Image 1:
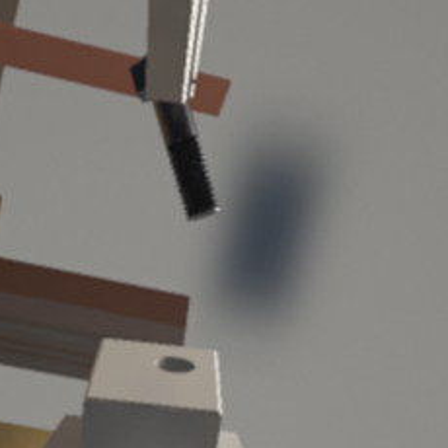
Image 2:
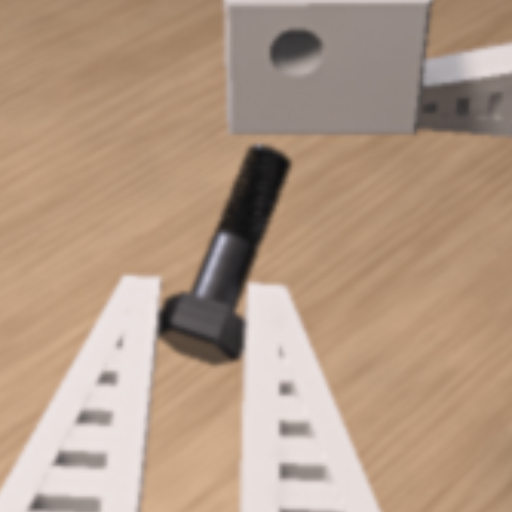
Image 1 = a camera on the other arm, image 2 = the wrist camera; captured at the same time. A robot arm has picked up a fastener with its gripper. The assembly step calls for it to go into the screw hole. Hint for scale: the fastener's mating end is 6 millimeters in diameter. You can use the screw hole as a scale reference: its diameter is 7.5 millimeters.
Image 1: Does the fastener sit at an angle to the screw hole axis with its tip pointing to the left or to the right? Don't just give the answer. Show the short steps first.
Tip at (203, 215)
10 mm back along its center line: (186, 156)
If it were straight, that would be at (211, 152)
The difference has a component of 25.0 px to the left
At about 6.12 px/mm, that's 25.0 / 6.12 = 4.1 mm
Its back end leans asin(4.1 / 10) = 24° that way, so its tip points to the right
Answer: Right
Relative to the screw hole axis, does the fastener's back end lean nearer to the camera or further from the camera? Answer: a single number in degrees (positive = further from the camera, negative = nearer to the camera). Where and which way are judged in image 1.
20
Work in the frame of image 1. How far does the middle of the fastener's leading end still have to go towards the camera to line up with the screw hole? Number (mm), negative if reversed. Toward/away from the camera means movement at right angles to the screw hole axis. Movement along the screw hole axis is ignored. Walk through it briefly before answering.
Image 1: tip at (203, 215), screw hole at (174, 364)
Image 2: tip at (270, 156), screw hole at (296, 52)
Let g be the gap along the axis, d the offset away from image 1's camera, and s the offset to the right in image 1
s ≈ 1.7 mm
In image 1 it looks 25.2 mm out along the axis: 0.92 g + 0.38 d = 25.2
In image 2 it looks -3.5 mm across the axis (right is positive): -1.0 d + 0.07 s = -3.5
Solving: g = 25.9 mm, d = 3.6 mm
Answer: 3.6
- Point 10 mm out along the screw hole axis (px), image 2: (297, 94)
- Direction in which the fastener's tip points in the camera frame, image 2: [0.34, -0.89, 0.30]
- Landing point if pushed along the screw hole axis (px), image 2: (270, 40)
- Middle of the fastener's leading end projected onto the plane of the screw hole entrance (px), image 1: (185, 358)
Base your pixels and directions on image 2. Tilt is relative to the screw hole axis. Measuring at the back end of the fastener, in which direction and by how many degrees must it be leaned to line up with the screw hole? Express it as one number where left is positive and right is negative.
-20°
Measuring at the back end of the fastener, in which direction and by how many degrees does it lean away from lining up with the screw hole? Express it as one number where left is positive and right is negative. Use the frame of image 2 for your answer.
+20°
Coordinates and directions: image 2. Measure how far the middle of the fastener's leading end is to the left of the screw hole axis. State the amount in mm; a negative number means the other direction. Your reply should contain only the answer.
3.6
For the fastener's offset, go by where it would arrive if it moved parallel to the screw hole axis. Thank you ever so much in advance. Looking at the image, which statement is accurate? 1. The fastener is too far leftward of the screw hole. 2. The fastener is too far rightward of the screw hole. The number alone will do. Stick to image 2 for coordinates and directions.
1
